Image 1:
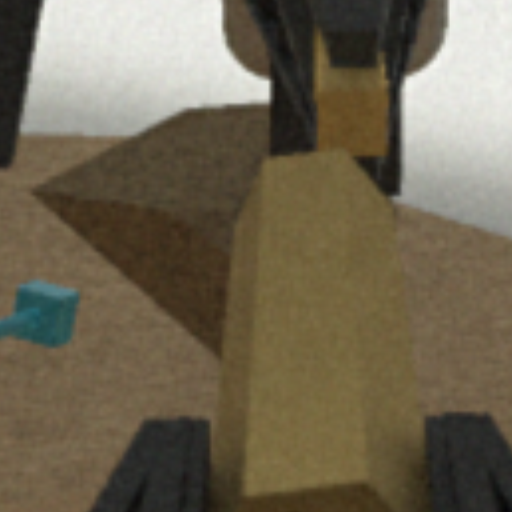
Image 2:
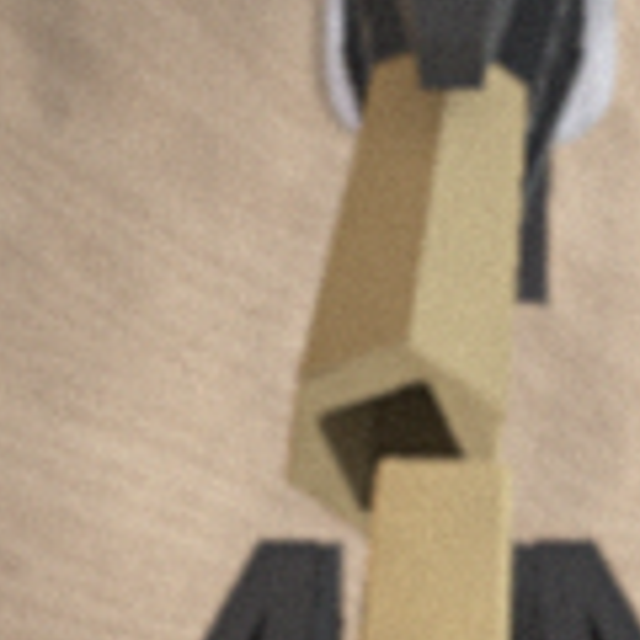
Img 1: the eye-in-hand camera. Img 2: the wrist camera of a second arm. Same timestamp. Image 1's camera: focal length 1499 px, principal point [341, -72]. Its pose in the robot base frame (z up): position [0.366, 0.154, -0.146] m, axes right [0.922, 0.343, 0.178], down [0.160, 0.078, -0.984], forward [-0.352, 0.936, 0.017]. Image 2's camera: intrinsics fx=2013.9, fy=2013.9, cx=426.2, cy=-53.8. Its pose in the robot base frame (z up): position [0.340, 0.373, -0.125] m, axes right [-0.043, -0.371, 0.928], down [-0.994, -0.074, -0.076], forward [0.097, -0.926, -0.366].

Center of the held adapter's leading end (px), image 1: [313, 216]
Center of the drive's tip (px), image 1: [352, 123]
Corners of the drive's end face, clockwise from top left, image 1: [316, 90], [388, 89], [387, 155], [317, 156]
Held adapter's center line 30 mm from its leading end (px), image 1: [317, 423]
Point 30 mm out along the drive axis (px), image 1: [365, 292]
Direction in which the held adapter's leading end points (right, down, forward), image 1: [-0.03, -0.25, 0.97]
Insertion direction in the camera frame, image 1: [-0.02, -0.27, 0.96]
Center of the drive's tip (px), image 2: [444, 518]
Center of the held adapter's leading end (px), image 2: [394, 447]
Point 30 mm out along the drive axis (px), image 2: [463, 236]
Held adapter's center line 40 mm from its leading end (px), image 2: [440, 144]
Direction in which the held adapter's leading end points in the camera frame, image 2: [-0.07, 0.32, -0.95]
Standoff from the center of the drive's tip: 12 mm
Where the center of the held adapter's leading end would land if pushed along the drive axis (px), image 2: [379, 580]
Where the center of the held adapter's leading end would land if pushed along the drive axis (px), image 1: [312, 156]

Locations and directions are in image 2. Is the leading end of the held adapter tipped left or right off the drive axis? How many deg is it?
Left, 1 deg

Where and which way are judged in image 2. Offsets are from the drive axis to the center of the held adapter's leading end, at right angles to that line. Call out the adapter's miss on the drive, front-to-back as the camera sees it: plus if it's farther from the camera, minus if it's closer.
+4 mm

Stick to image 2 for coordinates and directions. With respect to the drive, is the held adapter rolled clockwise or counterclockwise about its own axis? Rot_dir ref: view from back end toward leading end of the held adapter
Clockwise

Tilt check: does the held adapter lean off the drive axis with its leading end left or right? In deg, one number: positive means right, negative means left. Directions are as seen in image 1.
0

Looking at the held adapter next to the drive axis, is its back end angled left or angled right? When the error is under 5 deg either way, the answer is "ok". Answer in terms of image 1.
ok

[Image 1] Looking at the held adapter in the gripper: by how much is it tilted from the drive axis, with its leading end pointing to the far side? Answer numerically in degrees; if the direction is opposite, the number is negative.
1
